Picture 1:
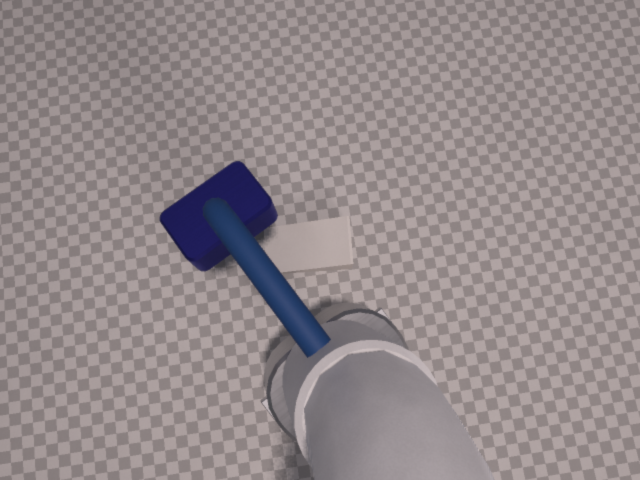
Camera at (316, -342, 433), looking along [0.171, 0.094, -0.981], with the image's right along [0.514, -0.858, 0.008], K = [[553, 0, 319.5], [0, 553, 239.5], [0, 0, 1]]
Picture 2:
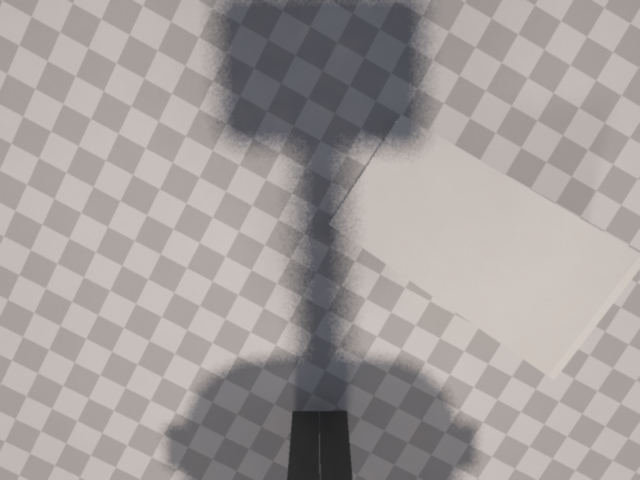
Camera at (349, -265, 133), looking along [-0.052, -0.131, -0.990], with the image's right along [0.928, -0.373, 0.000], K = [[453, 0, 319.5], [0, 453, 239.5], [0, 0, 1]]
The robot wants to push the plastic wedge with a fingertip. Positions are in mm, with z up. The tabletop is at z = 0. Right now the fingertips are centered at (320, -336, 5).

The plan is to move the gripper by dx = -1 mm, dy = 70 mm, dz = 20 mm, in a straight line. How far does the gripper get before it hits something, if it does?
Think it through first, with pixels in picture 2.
Path of the gripper's tip: (319, 431) to (207, 229)
Height above the table: 5 mm to 25 mm
Nothing is in the way.
Answer: All the way
